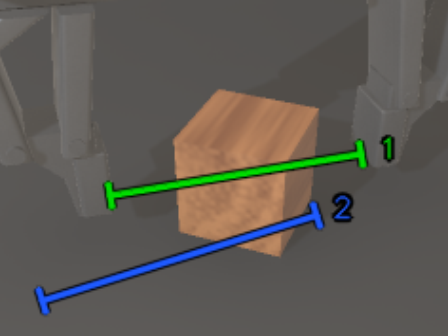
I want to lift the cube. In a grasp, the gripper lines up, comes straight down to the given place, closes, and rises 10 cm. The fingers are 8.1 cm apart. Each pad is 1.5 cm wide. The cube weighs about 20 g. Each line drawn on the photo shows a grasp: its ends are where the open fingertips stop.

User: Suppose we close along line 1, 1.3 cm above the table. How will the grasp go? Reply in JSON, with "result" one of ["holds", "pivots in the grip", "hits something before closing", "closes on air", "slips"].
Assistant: {"result": "holds"}
